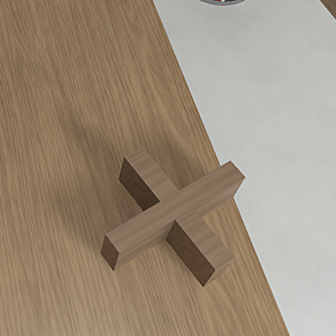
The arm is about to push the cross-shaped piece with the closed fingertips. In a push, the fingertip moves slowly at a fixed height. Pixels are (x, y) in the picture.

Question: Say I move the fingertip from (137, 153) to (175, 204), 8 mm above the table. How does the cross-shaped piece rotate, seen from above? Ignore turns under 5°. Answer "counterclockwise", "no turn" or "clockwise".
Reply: no turn
